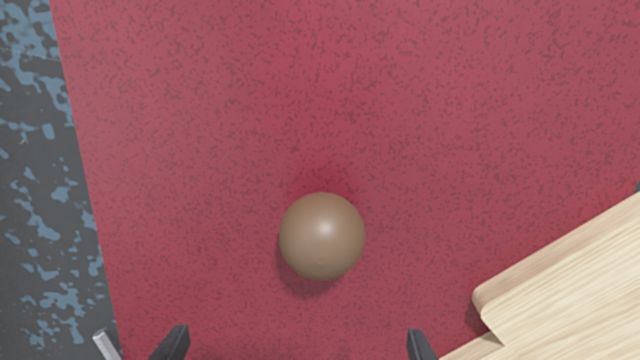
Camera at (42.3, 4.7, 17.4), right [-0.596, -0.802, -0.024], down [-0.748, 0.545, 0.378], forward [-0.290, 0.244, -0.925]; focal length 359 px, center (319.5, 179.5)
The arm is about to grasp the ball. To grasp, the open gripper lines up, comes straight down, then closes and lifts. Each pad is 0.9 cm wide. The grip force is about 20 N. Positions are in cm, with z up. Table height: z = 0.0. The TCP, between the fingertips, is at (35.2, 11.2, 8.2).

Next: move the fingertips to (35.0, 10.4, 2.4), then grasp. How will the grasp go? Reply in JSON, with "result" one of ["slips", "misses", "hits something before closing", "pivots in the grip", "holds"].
{"result": "holds"}

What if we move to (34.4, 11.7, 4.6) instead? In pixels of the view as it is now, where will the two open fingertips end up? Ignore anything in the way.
(222, 287) and (389, 289)

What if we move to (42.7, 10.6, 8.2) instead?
(14, 158) and (279, 159)

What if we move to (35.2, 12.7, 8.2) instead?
(157, 352) and (368, 356)
